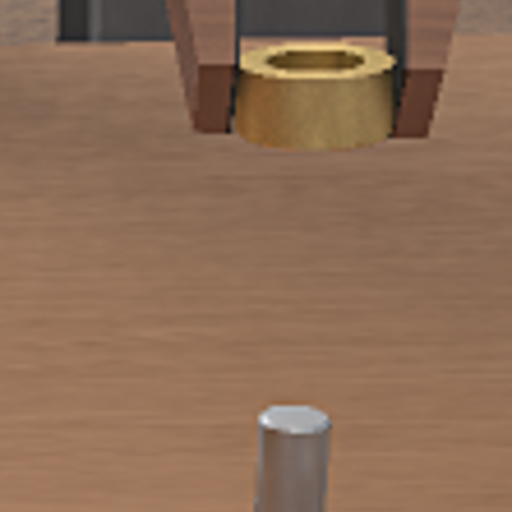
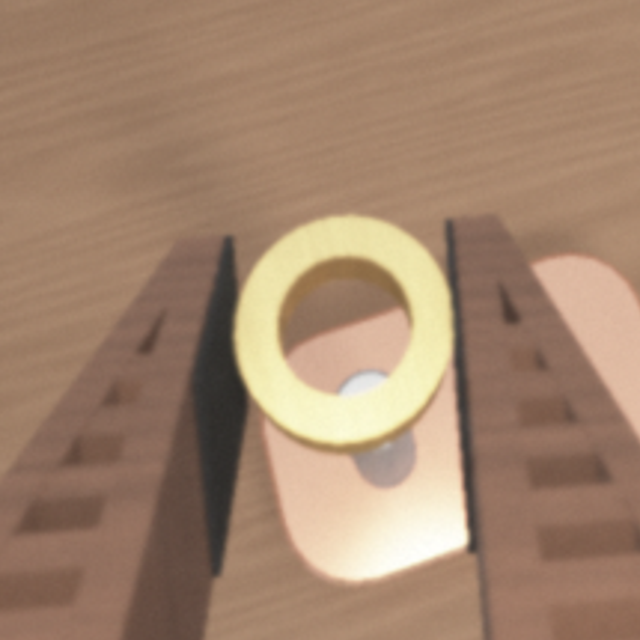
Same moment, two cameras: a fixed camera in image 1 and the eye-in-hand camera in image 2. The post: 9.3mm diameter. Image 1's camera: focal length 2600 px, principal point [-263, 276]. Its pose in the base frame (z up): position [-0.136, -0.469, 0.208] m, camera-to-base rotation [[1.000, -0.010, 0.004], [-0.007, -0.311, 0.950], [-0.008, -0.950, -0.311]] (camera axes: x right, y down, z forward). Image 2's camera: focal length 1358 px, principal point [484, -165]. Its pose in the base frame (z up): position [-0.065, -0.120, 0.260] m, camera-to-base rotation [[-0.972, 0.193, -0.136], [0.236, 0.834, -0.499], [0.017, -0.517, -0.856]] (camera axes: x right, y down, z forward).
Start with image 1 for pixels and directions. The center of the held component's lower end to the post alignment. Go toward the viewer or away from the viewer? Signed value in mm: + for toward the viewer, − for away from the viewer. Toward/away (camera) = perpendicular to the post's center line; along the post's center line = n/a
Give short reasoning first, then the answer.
Leading end at [313, 131], post at [295, 415]
Gap along the axis ≈ 39.1 mm
Pushed straight on, it lands at [295, 416]
Its miss has a component of 0.3 px toward the viewer
Scale that way ≈ 2.68 px/mm
Offset = 0.3 / 2.68 = 0.1 mm
Final answer: -0.1
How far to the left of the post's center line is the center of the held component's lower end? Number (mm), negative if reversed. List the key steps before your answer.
Leading end at [313, 131], post at [295, 415]
Gap along the axis ≈ 39.1 mm
Pushed straight on, it lands at [295, 416]
Its miss has a component of 0.1 px to the right
Scale that way ≈ 7.71 px/mm
Offset = 0.1 / 7.71 = 0.0 mm
Final answer: 0.0
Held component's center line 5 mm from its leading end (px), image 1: [314, 93]
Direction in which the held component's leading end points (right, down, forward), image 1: [0.05, 0.95, 0.31]
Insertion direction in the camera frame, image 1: [0.01, 0.95, 0.31]
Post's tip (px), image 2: [369, 409]
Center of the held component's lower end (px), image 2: [347, 344]
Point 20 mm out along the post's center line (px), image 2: [359, 380]
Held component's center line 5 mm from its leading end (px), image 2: [346, 333]
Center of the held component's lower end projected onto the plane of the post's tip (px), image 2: [369, 407]
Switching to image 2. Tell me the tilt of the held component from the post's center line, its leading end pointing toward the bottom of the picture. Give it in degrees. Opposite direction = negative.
0
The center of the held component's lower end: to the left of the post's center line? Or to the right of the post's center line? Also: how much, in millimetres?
0.0 mm
